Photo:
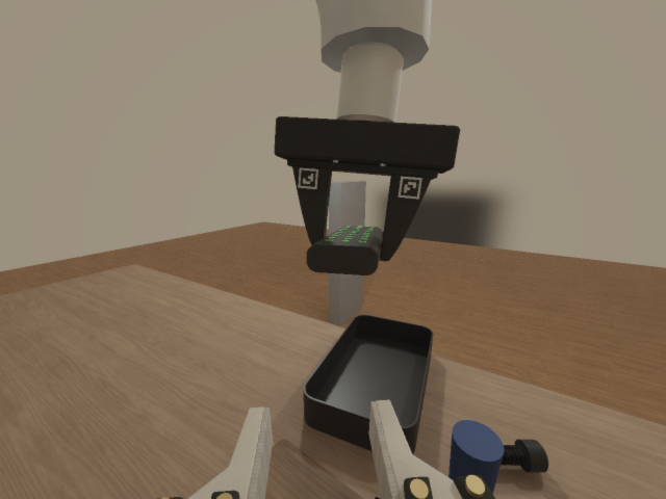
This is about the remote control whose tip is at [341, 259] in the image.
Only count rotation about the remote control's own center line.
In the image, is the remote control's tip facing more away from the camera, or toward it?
toward
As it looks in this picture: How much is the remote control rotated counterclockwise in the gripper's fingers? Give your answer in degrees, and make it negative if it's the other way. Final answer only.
5
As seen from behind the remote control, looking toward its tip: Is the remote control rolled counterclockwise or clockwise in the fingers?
clockwise
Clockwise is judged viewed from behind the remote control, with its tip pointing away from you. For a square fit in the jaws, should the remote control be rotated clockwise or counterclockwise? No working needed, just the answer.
counterclockwise
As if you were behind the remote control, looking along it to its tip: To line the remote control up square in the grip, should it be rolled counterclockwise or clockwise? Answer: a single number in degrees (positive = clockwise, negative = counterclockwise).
-5
